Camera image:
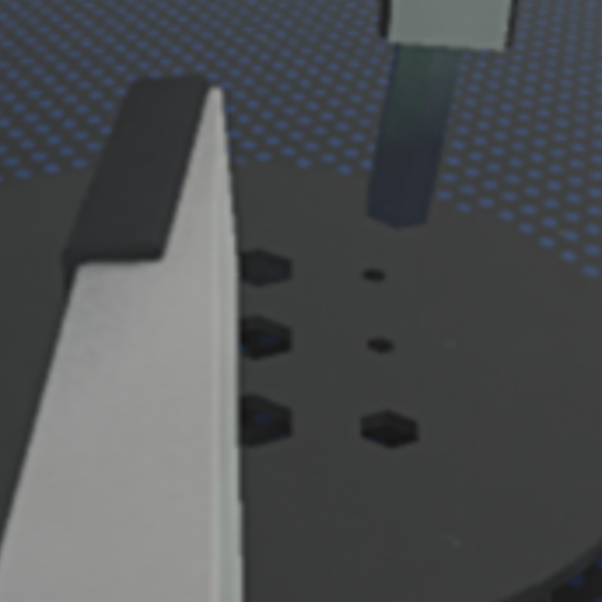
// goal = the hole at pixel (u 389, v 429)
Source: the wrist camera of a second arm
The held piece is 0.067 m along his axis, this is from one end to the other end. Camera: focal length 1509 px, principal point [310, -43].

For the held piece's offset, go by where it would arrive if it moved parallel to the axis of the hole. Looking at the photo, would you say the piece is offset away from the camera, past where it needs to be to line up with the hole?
No
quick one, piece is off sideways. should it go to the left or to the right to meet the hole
to the right
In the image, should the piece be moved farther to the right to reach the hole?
Yes
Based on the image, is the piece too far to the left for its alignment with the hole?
Yes
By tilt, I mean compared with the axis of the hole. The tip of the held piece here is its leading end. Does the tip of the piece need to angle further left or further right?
Further right
